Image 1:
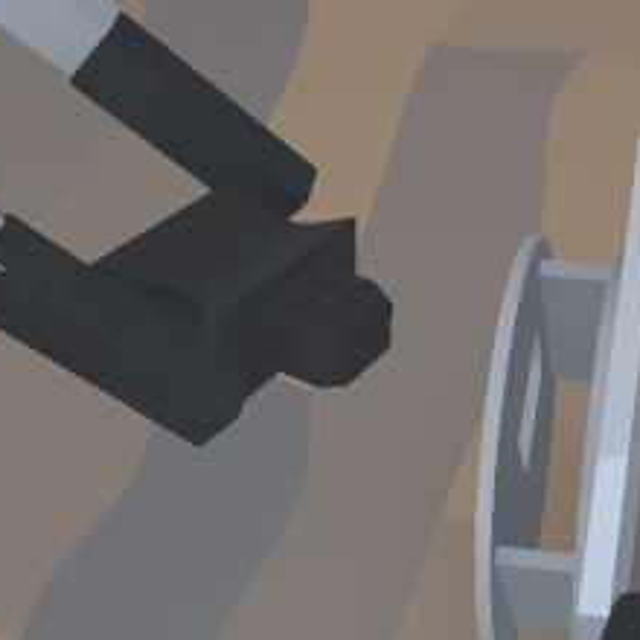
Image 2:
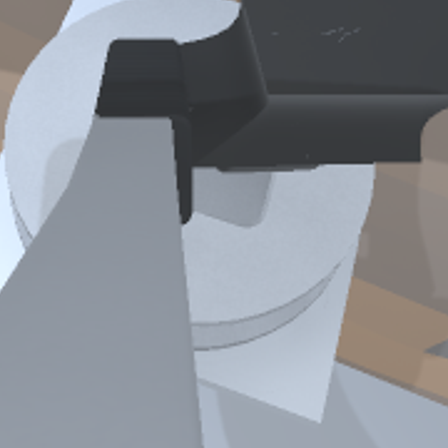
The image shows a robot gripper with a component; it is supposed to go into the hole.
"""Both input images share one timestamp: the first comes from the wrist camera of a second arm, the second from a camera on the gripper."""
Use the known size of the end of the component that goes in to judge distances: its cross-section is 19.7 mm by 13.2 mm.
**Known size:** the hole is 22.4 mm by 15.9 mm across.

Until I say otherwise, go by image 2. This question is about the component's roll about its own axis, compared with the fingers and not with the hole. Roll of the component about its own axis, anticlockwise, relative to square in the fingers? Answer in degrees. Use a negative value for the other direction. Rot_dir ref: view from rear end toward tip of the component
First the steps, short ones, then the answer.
Across its tip, its midline runs from [243, 115] to [257, 172]
Square in the fingers, that would run from [248, 115] to [252, 171]
So it's rolled about 10° anticlockwise
So: 10

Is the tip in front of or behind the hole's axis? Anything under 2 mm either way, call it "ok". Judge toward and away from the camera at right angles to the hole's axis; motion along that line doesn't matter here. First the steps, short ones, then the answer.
Image 2: tip at [250, 143], hole at [211, 174]
Image 1: tip at [368, 343], hole at [517, 401]
Let g be the gap along the axis, d the offset away from image 2's camera, and s the offset to the right in image 2
s ≈ 5.2 mm
In image 2 it looks 6.7 mm out along the axis: 0.46 g + 0.89 d - 0.03 s = 6.7
In image 1 it looks 26.7 mm out along the axis: 0.99 g - 0.12 d - 0.06 s = 26.7
Solving: g = 26.6 mm, d = -6.0 mm
So: In front

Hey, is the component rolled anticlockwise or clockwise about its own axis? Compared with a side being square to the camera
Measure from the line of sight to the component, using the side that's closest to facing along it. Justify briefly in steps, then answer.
Across its tip, its midline runs from [243, 115] to [257, 172]
Square to the camera, that would run from [229, 120] to [271, 166]
So it's rolled about 34° clockwise
So: Clockwise

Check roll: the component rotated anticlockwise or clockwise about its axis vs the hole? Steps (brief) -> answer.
Across its tip, its midline runs from [243, 115] to [257, 172]
Matched to the hole, that would run from [257, 118] to [242, 168]
So it's rolled about 30° anticlockwise
So: Anticlockwise

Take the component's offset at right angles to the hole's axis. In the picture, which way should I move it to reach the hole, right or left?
left

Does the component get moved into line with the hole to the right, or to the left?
left

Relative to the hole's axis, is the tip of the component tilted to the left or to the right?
Left
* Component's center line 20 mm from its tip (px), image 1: [270, 303]
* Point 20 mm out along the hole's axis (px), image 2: [223, 124]
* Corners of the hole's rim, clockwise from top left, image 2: [169, 124], [276, 158], [257, 228], [145, 190]
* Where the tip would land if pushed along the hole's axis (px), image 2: [230, 208]
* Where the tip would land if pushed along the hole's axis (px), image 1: [519, 358]
